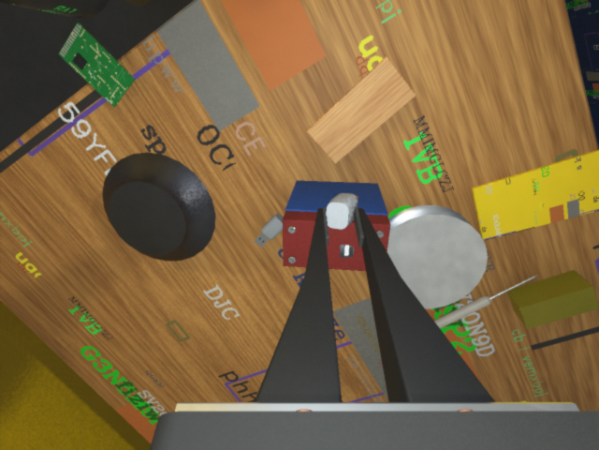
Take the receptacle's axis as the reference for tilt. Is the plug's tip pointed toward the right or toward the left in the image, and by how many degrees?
Toward the right, 13°

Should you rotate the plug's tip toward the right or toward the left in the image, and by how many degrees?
Toward the left, 13°

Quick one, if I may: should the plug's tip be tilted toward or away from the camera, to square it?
Toward

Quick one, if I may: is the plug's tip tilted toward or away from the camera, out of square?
Away

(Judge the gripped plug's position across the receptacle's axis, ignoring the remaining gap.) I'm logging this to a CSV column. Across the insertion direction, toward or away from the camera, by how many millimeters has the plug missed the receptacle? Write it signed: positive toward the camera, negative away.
34

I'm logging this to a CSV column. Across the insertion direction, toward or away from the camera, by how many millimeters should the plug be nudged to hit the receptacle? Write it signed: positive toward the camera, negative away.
-34

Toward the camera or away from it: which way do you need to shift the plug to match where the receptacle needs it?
Away

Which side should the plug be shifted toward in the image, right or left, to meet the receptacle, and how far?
Left, 4 mm
